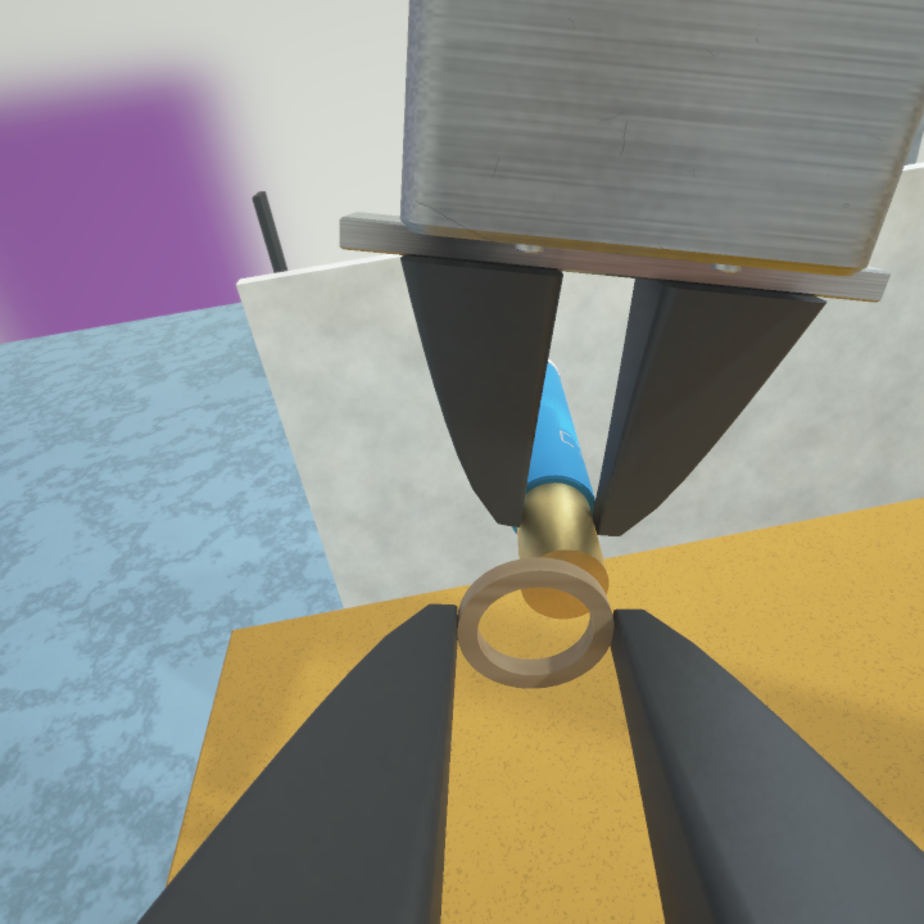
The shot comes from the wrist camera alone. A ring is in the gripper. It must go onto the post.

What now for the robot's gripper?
Tilt the ring's back end 2 degrees left, pivoting on its leading end. Shift the ring 7.3 mm right and 4.0 mm to the far side. Then guide it straight on.
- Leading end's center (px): (533,617)
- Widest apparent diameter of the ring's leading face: 152 px
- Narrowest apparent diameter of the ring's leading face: 115 px
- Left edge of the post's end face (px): (521,590)
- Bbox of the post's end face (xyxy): [521, 550, 608, 618]
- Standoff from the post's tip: 13.5 mm
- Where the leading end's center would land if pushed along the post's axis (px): (529,574)
